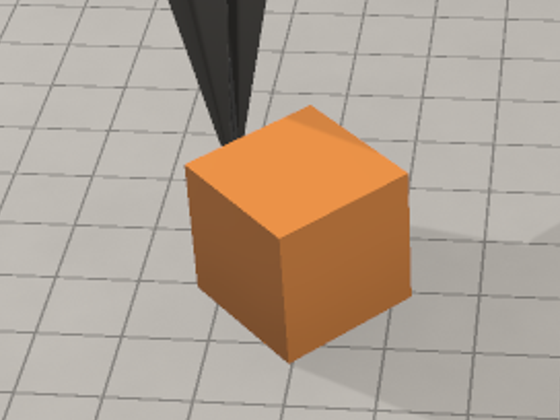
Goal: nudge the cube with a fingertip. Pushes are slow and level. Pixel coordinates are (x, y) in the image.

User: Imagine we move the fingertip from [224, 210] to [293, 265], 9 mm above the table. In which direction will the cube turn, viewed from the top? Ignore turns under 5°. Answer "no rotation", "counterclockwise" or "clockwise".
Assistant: no rotation
